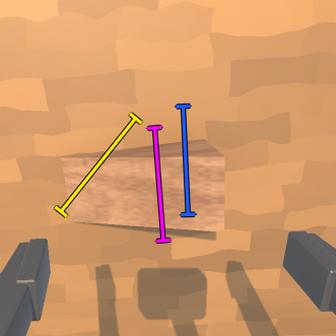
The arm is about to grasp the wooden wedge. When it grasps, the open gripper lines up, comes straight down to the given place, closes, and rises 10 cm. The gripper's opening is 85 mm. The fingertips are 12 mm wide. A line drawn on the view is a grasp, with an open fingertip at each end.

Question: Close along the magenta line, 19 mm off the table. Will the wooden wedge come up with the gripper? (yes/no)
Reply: yes
